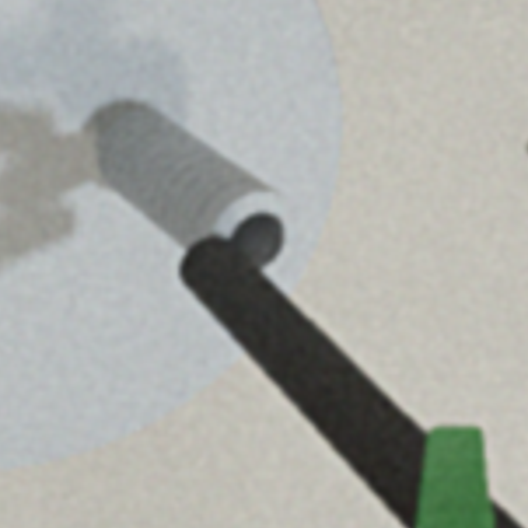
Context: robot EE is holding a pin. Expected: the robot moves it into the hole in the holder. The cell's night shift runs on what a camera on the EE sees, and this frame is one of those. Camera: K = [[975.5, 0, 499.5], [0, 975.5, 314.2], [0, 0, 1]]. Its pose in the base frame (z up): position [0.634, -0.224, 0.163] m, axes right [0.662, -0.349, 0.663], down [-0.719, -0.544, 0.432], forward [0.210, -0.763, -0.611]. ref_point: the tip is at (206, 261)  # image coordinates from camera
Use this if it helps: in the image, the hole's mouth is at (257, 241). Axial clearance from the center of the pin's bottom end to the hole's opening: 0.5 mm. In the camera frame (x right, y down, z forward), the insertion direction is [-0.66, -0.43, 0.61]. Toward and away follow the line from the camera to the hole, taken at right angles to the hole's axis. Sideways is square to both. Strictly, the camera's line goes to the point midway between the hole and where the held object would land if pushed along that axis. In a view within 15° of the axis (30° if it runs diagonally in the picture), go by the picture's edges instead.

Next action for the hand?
Tilt the pin's tail end 4° toward the top of the picture and 3° to the near side, pivoting on its tip. Shift the pin 7 mm toward the top of the picture and 5 mm to the far side. Then push it straight in.
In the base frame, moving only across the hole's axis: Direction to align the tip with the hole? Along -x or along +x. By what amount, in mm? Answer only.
+x, 8 mm
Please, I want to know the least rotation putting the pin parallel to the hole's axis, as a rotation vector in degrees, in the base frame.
[-4, 4, 0]
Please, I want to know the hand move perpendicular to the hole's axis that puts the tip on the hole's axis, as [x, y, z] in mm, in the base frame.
[7.5, -4.3, 0.0]
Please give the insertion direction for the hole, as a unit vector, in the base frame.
[0.00, 0.00, -1.00]
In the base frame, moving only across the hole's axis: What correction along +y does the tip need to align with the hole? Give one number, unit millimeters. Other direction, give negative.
-4
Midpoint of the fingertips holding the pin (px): (454, 491)
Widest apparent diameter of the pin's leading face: 56 px
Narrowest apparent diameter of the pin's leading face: 43 px
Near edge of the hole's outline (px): (236, 224)
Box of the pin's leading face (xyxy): [180, 237, 232, 285]
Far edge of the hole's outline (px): (276, 257)
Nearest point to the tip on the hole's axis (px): (259, 243)
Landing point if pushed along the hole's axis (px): (205, 260)
